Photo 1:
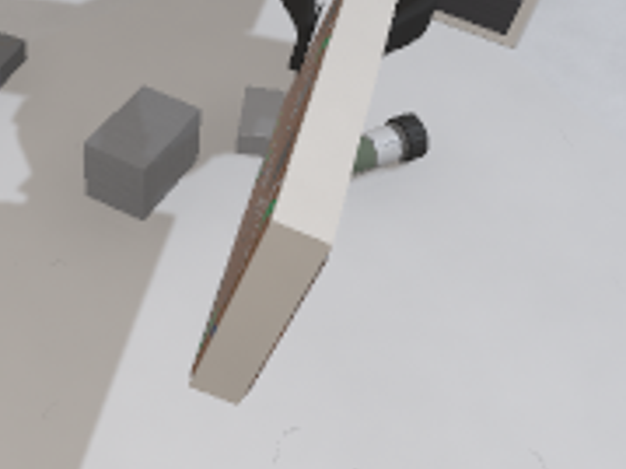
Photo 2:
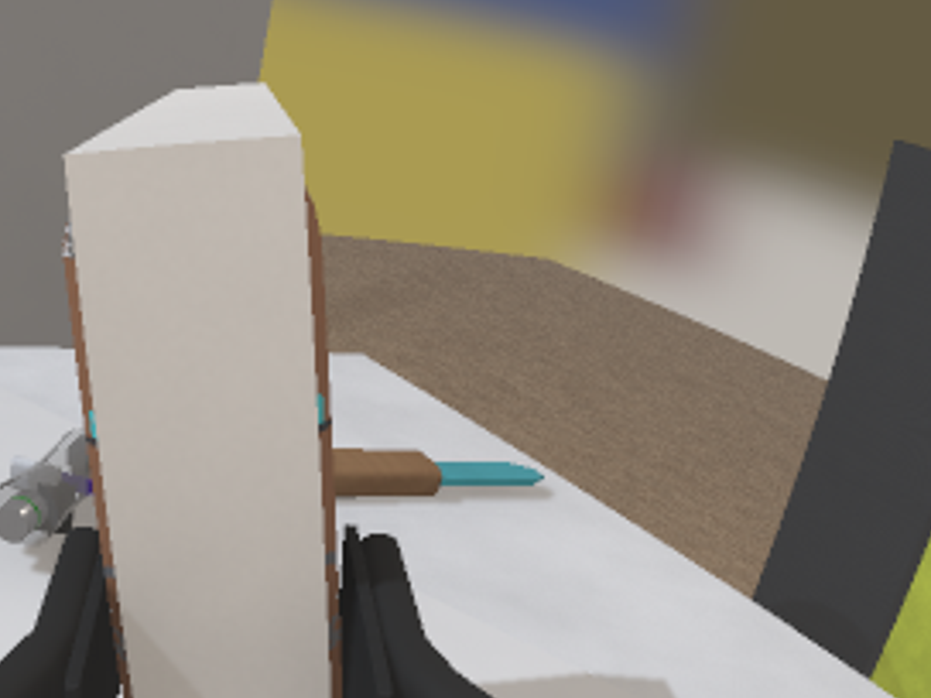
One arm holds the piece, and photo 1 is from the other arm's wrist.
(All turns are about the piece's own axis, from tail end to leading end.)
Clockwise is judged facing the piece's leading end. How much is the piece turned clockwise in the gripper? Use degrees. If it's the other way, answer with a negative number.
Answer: +6
